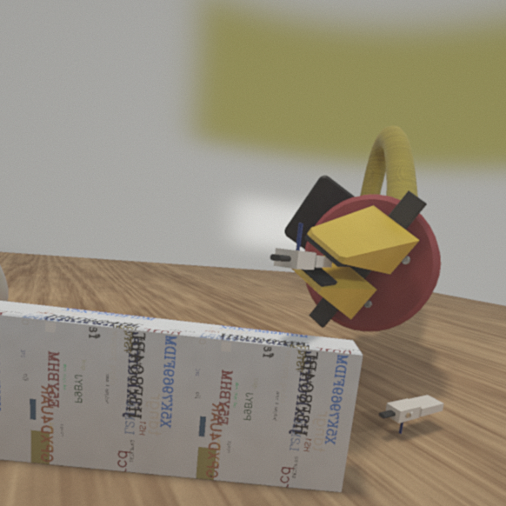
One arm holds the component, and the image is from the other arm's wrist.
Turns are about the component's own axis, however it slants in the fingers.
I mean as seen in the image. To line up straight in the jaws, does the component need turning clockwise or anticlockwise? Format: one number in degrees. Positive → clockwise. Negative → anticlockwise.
31
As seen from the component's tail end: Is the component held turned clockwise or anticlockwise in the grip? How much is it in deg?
clockwise, 31 deg
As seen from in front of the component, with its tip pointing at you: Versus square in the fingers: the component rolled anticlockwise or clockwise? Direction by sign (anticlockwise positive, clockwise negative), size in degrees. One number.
31
